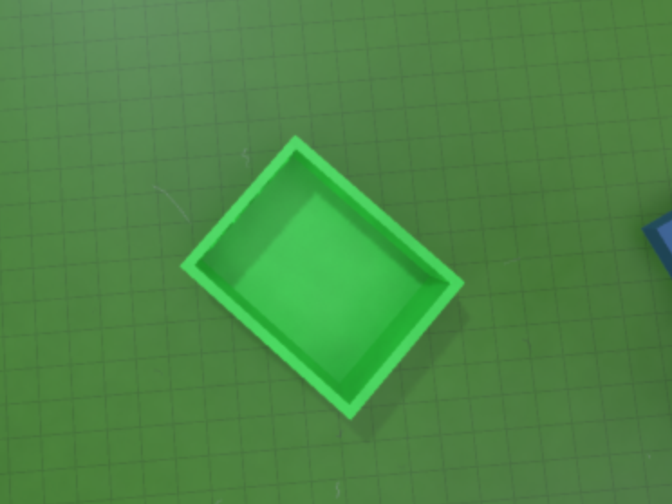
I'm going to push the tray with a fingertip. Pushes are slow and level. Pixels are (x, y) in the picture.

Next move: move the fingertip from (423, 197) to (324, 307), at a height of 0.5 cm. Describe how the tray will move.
It slides, and turns clockwise by about 40° (seen from above).
